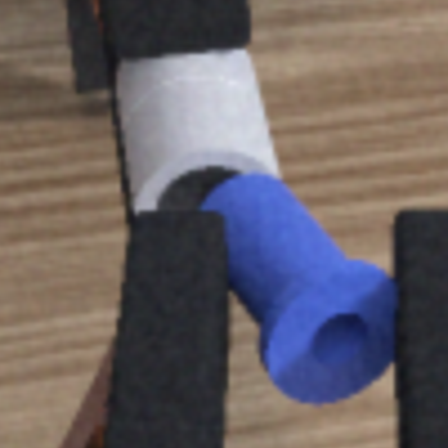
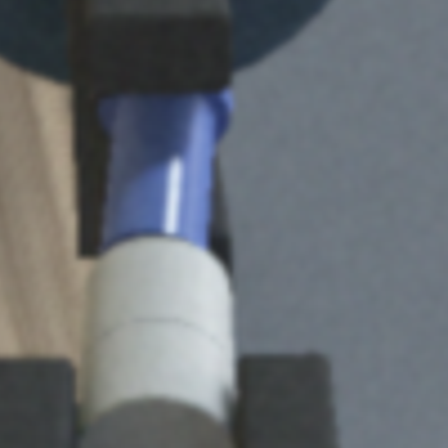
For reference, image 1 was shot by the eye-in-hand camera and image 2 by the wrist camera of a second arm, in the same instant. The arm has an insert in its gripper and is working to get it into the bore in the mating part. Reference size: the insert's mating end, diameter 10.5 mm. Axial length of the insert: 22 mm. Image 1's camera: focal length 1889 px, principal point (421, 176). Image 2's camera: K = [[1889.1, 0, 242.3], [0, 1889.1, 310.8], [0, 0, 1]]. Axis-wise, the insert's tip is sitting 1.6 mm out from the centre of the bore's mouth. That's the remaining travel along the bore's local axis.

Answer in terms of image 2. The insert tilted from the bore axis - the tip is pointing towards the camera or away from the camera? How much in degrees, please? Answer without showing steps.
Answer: 16° away
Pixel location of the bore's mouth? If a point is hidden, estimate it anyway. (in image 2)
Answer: (156, 296)
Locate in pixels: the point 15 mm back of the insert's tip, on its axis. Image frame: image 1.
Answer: (307, 299)
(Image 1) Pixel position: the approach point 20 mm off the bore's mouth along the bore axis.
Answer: (236, 342)
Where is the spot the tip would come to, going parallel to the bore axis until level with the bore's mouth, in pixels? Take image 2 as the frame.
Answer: (152, 271)
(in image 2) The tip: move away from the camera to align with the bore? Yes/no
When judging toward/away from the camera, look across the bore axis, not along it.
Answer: Yes
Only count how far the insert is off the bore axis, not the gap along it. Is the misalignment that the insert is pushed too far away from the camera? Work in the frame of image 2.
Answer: No
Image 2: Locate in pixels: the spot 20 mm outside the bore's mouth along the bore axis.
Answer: (157, 184)
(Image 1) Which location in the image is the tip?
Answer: (244, 219)
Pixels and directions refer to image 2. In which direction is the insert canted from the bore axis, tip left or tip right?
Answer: Left
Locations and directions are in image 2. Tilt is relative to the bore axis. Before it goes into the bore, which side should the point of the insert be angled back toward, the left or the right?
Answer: It should be angled back toward the right.
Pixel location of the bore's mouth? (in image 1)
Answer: (210, 210)
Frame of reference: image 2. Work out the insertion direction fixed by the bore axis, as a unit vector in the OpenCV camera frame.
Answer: [0.03, 0.62, -0.78]
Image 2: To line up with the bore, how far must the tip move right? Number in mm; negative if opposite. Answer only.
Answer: +0.4
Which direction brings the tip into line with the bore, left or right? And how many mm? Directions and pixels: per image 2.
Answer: 0.4 mm right
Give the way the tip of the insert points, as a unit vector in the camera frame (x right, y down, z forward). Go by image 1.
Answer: [-0.46, -0.48, 0.75]
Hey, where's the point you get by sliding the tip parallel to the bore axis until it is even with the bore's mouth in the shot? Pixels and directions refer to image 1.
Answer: (242, 210)
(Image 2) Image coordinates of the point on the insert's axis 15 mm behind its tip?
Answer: (162, 149)
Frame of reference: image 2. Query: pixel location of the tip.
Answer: (152, 261)
